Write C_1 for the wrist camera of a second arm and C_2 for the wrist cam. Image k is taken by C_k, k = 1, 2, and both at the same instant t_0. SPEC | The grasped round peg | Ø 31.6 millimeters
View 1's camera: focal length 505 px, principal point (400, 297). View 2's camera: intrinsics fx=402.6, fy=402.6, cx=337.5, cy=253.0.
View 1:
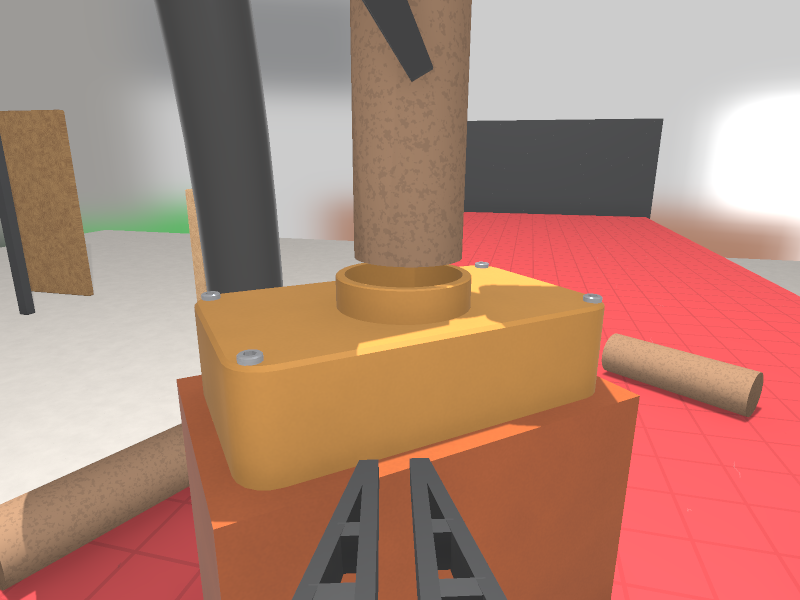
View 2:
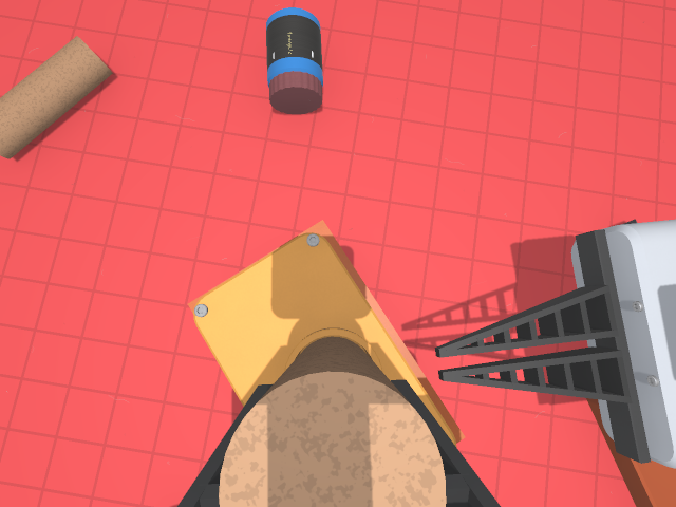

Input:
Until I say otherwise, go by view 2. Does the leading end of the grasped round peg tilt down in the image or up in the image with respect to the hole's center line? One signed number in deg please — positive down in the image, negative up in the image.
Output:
0
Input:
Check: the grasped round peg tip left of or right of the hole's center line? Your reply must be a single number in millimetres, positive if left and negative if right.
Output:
0
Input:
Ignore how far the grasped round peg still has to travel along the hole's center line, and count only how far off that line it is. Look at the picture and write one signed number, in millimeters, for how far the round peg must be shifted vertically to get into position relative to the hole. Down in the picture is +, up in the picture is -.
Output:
+1 mm
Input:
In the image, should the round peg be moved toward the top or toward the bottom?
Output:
Bottom
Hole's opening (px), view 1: (403, 272)
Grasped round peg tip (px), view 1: (408, 256)
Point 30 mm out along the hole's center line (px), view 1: (404, 168)
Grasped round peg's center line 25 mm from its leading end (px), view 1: (409, 168)
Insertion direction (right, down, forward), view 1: [0.00, 0.96, 0.27]
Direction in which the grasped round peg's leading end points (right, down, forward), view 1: [-0.01, 0.97, 0.26]
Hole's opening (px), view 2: (333, 379)
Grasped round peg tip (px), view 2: (333, 378)
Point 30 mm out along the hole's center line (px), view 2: (334, 394)
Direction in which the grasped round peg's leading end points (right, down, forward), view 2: [-0.01, 0.15, 0.99]
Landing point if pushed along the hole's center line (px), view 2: (333, 376)
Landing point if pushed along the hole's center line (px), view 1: (408, 272)
